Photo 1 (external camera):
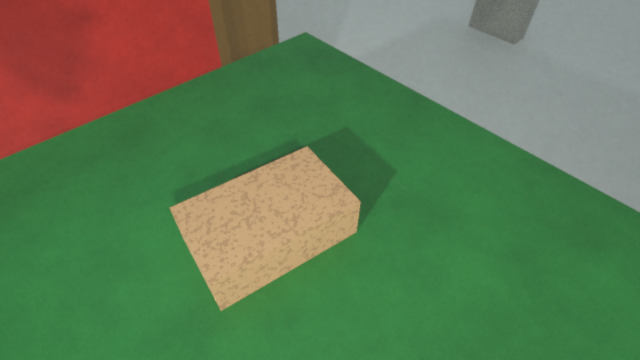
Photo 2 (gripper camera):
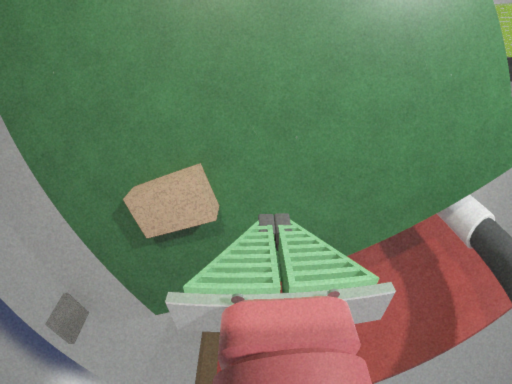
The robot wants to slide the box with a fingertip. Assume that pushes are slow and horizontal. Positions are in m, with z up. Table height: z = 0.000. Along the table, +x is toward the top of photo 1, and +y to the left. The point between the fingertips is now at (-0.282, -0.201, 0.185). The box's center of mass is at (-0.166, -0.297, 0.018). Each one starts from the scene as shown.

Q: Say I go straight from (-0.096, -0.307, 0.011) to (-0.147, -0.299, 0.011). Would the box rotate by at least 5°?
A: Yes.

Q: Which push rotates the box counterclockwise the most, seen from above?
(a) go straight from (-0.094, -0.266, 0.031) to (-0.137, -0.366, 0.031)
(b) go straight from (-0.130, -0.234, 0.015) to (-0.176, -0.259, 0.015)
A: (b)

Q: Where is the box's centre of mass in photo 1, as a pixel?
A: (268, 220)

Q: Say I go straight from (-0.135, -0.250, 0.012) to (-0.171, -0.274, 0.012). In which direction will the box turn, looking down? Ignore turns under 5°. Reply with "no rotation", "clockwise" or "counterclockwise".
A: counterclockwise
